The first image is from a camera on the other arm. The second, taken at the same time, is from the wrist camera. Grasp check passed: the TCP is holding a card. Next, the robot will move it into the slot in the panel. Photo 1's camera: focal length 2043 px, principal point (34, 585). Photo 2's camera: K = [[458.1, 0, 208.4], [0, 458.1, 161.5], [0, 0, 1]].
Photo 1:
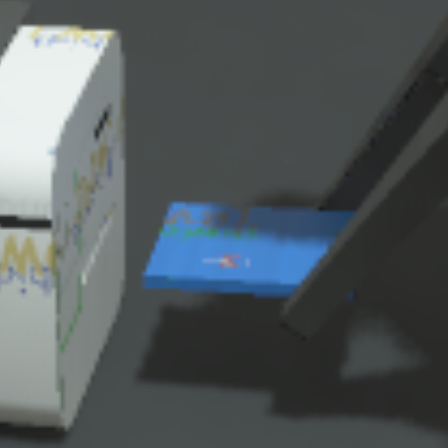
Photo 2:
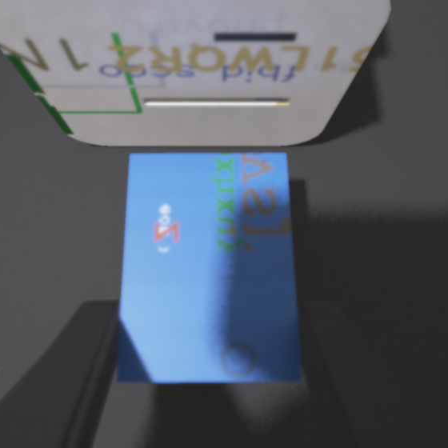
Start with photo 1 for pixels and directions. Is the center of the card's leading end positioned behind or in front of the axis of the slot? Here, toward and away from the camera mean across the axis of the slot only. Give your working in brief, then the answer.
Photo 1: leading end at (158, 244), slot at (98, 241)
Photo 2: leading end at (208, 155), slot at (216, 101)
Let g be the gap along the axis, d the offset away from photo 1's camera, and s the offset downward in photo 1
s ≈ -0.4 mm
In photo 1 it looks 9.4 mm out along the axis: 0.98 g + 0.2 d = 9.4
In photo 2 it looks -1.3 mm across the axis (right is positive): 0.87 d - 0.5 s = -1.3
Solving: g = 9.9 mm, d = -1.7 mm
Answer: In front
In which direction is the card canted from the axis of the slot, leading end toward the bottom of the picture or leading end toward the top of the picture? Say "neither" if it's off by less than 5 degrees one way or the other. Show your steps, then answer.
Leading end at (158, 244)
20 mm back along its center line: (285, 250)
If it were straight, that would be at (285, 253)
The difference has a component of 2.8 px toward the top of the picture
At about 6.56 px/mm, that's 2.8 / 6.56 = 0.4 mm
Its back end leans asin(0.4 / 20) = 1° that way, so its leading end points toward the bottom of the picture
Answer: neither
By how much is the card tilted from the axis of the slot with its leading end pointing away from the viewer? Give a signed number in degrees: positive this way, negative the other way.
0
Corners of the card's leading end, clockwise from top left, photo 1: (171, 202), (171, 214), (143, 287), (143, 275)
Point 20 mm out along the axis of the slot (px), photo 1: (223, 251)
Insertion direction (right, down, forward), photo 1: [-0.97, -0.11, 0.21]
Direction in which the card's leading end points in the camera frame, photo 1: [-0.97, -0.09, 0.22]
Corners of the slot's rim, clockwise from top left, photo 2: (141, 97), (290, 97), (288, 104), (143, 104)
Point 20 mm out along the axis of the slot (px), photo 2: (216, 220)
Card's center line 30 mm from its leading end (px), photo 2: (209, 365)
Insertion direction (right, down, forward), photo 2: [0.00, -0.94, 0.33]
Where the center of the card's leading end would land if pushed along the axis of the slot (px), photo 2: (208, 98)
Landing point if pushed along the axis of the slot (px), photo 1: (96, 239)
